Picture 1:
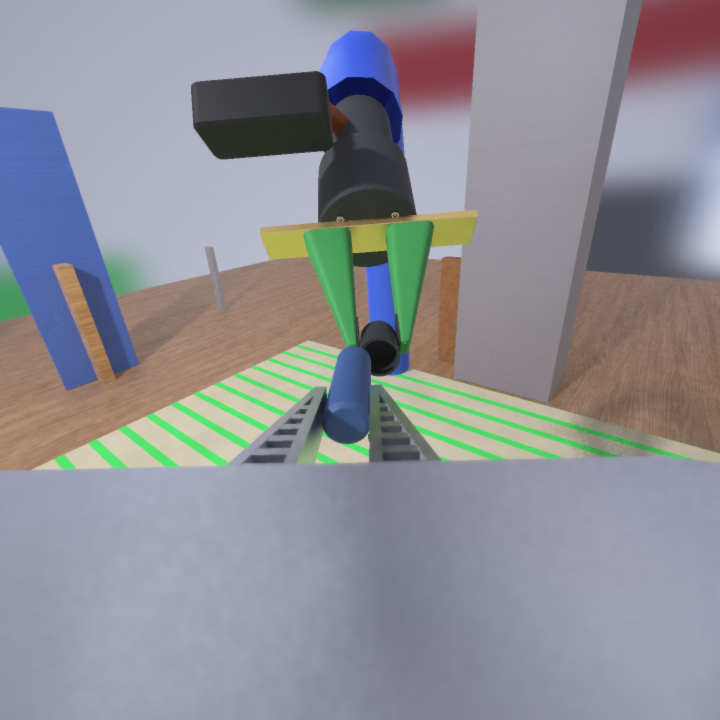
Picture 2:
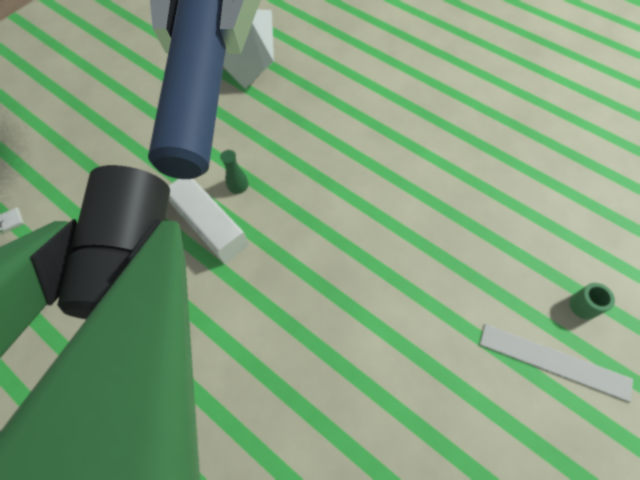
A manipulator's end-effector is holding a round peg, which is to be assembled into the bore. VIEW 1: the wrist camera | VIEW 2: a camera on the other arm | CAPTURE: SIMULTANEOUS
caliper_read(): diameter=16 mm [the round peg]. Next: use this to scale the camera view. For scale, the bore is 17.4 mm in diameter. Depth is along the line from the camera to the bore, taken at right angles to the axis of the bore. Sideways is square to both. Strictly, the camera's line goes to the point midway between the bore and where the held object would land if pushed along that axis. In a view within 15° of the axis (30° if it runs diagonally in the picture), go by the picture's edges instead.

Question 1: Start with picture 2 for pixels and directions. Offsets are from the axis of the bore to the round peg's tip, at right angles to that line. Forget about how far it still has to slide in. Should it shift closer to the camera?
No
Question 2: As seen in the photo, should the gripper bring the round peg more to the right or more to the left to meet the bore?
It should bring it more to the left.
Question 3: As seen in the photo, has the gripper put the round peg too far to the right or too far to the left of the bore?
It has put it too far to the right.
